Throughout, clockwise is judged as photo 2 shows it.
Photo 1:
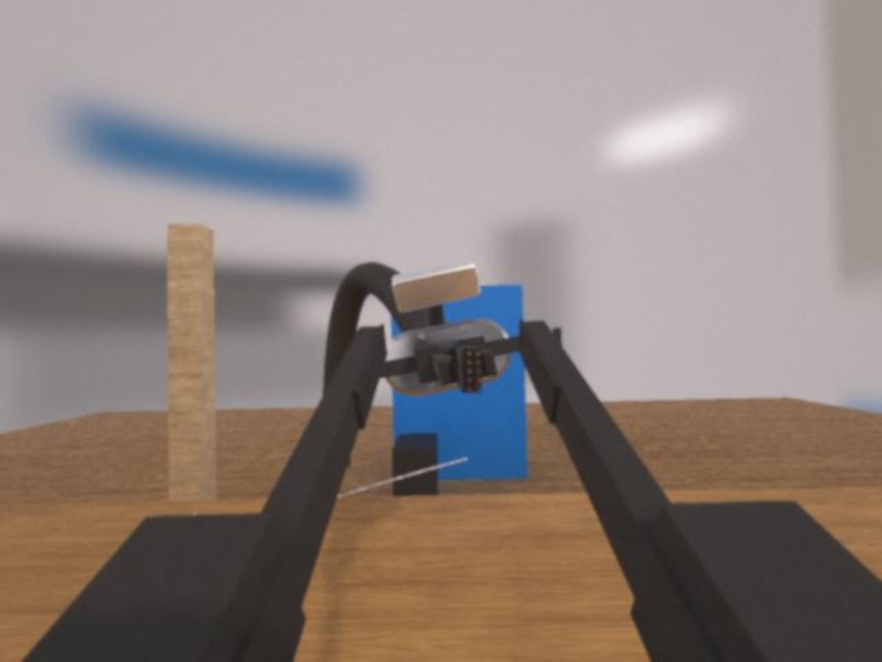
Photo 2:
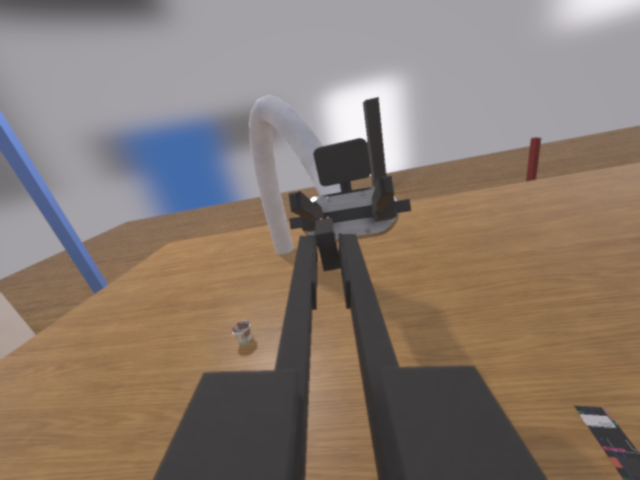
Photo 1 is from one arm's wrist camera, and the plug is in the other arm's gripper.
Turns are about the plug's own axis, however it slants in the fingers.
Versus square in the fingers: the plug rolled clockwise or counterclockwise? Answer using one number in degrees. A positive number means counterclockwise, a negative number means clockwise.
9
